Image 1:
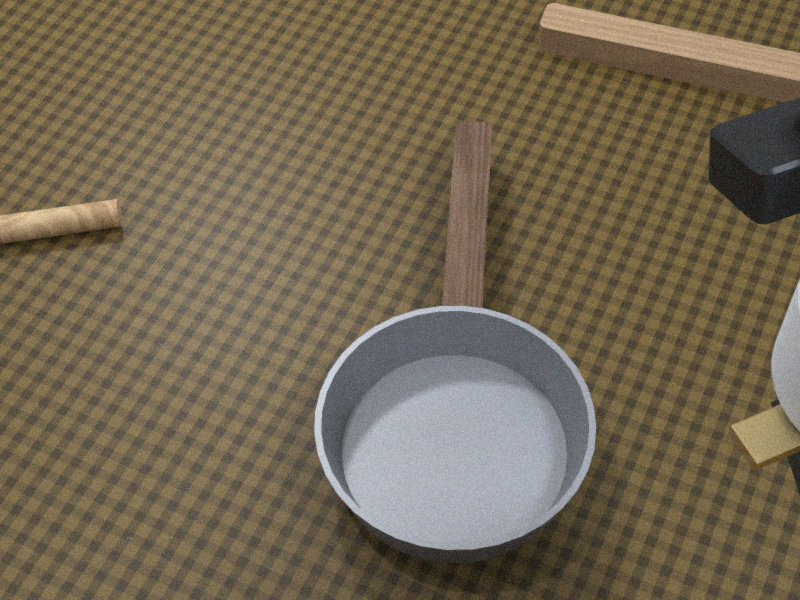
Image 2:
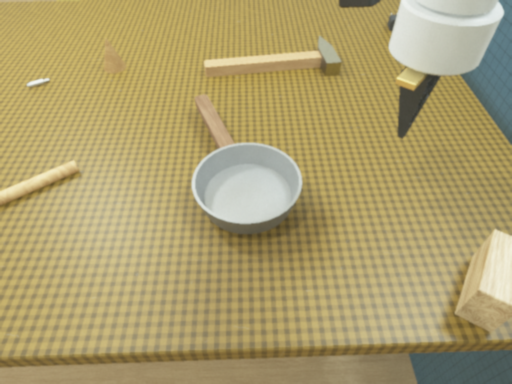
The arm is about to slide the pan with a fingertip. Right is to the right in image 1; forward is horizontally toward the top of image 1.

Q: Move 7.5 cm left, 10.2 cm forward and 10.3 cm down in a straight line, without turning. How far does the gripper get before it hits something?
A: About 14.5 cm
